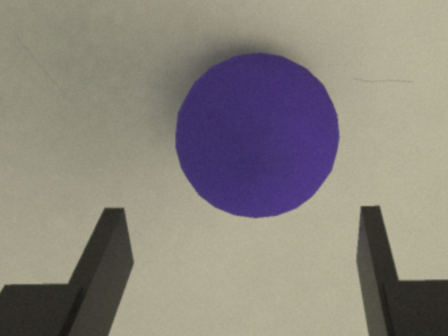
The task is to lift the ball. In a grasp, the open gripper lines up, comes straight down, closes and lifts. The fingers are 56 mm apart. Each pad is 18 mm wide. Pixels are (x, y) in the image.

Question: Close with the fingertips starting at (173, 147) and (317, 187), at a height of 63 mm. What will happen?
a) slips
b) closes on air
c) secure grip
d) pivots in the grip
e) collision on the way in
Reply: a
